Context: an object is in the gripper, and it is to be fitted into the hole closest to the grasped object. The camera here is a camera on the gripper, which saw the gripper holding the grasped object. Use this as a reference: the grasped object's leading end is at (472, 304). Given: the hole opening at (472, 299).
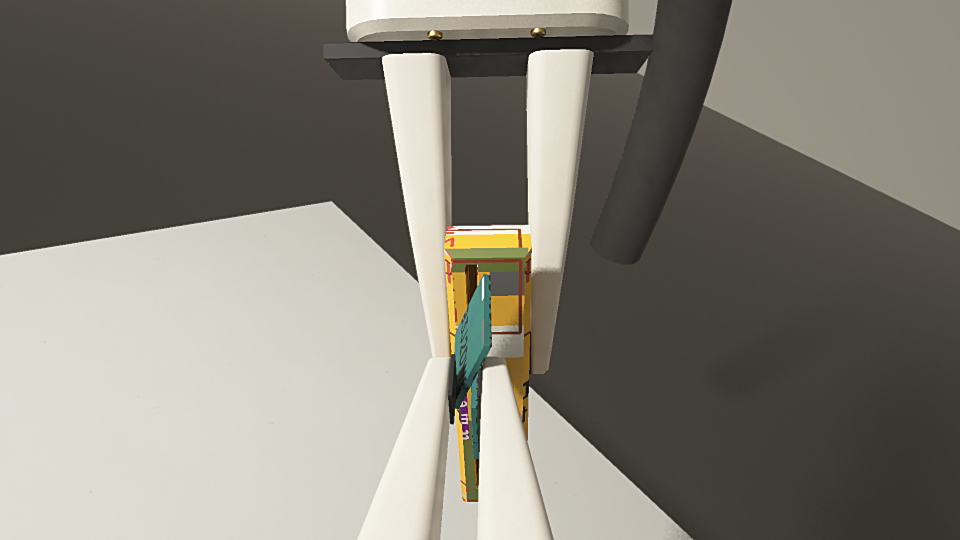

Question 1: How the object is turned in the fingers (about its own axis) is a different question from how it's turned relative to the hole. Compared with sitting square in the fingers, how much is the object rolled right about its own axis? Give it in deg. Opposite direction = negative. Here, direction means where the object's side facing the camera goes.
23

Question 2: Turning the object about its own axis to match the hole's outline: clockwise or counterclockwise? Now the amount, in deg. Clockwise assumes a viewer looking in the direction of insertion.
Counterclockwise, 23°

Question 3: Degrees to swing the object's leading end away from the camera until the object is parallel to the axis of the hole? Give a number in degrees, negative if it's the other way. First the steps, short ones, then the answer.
If it were straight, the object would be seen about 36° from end-on
It's seen about 37° from end-on
Its tail end leans 37 - 36 = 1° away from the camera, so its leading end points toward the camera
Final answer: 1

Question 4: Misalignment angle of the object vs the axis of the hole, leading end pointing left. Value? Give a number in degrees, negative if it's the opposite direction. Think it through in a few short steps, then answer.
Leading end at (472, 304)
30 mm back along its center line: (470, 373)
If it were straight, that would be at (468, 372)
The difference has a component of 2.5 px right
At about 3.83 px/mm, that's 2.5 / 3.83 = 0.7 mm
Its tail end leans asin(0.7 / 30) = 1° that way, so its leading end points left
Final answer: 1

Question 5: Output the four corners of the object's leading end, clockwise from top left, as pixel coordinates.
(483, 272), (490, 275), (461, 334), (455, 332)

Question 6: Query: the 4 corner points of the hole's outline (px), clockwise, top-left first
(465, 265), (476, 265), (479, 331), (469, 331)

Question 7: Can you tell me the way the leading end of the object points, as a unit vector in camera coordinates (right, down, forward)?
[0.00, -0.57, 0.82]

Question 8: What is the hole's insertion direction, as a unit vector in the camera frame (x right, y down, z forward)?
[0.02, -0.56, 0.83]

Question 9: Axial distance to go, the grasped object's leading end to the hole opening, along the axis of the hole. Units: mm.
5.8 mm

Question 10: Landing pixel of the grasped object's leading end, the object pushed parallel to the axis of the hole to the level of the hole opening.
(472, 293)
